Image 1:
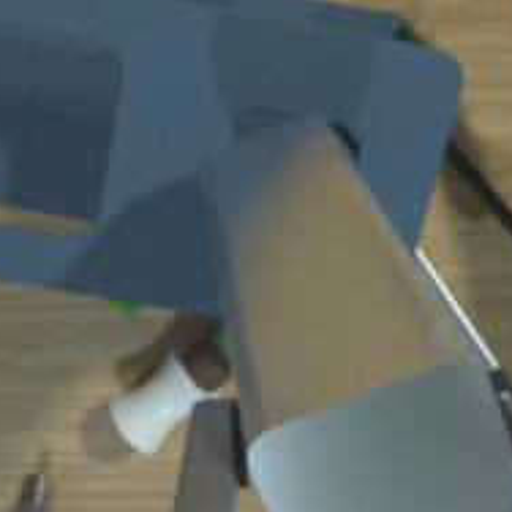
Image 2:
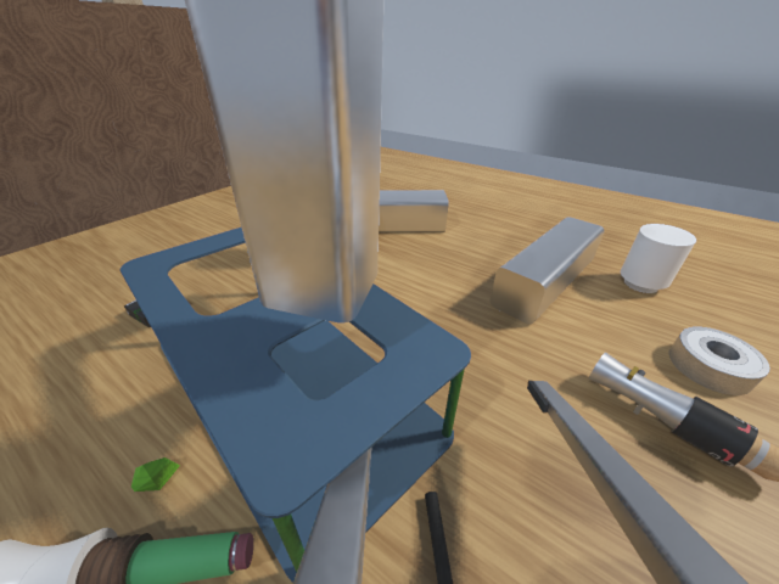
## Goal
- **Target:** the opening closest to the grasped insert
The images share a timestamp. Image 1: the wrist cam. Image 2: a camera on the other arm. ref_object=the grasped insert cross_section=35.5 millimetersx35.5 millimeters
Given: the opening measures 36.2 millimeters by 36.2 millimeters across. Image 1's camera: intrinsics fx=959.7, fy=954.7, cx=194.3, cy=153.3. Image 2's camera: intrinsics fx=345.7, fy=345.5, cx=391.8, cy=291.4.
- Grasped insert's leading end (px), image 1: [281, 192]
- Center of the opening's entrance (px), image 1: [288, 178]
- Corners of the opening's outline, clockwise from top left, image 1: [239, 108], [363, 131], [334, 245], [215, 224]
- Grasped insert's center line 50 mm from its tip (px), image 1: [312, 275]
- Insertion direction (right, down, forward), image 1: [0.00, -0.31, 0.95]
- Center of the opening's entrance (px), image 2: [327, 350]
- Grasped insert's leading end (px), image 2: [322, 284]
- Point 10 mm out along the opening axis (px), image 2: [325, 332]
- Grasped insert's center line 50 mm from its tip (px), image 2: [308, 146]
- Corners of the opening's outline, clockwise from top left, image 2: [265, 348], [337, 310], [390, 352], [314, 404]
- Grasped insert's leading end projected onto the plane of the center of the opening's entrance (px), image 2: [329, 338]
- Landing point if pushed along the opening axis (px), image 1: [272, 160]

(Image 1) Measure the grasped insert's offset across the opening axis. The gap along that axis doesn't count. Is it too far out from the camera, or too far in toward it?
Too far in toward the camera, 6.7 mm.

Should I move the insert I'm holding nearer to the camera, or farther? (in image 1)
I should move it farther.

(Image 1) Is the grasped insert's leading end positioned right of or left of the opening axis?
Left

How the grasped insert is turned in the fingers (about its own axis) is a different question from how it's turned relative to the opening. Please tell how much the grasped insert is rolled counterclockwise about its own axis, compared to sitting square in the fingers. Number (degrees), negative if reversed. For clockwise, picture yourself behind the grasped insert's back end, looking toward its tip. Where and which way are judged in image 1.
22

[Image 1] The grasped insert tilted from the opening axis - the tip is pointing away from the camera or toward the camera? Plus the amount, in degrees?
Toward, 2 degrees

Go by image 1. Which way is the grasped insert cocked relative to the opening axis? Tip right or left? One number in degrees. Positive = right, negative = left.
-3

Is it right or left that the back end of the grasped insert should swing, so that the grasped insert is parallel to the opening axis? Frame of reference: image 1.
Left

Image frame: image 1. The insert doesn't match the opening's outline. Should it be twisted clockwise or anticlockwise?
clockwise

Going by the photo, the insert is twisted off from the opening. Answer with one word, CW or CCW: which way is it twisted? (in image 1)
CCW

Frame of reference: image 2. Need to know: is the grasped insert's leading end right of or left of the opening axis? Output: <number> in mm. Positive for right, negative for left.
1.4
